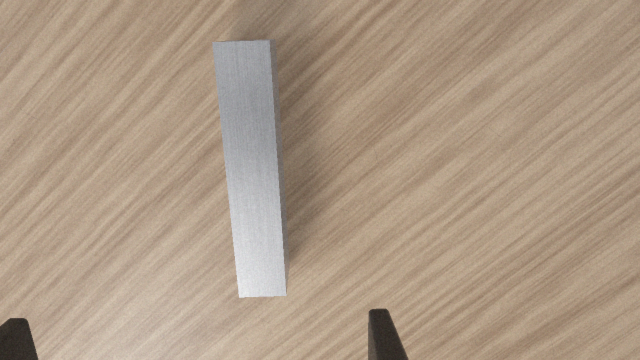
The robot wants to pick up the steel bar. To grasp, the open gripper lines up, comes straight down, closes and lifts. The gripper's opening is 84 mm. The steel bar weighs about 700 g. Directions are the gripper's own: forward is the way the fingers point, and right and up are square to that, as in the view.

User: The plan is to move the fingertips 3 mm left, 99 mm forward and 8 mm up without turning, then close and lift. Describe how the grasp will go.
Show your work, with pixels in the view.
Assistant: Open fingertips: (153, 185) and (337, 180)
Their height above the table: 33 mm
Way in: clear.
Between the pads: nothing. They close 3 mm short of it.
Answer: The fingers miss it, and close on air.
